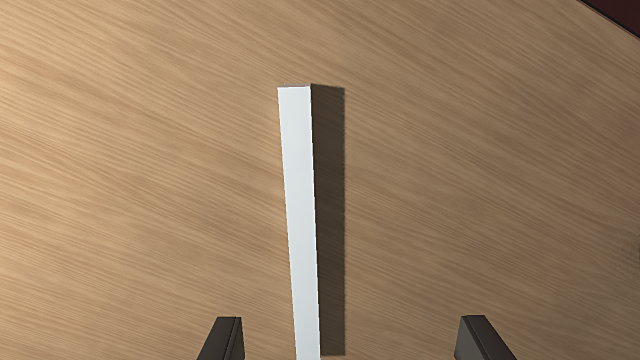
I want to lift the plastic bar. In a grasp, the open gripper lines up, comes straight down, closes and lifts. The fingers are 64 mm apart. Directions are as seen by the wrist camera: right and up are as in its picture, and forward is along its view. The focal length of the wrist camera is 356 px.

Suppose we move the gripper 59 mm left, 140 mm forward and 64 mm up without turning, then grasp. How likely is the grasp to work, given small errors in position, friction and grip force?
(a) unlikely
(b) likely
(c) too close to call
a

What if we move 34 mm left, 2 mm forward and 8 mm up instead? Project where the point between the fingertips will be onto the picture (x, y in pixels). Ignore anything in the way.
(239, 308)

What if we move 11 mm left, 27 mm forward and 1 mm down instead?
(314, 306)

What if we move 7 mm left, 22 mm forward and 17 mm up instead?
(324, 263)
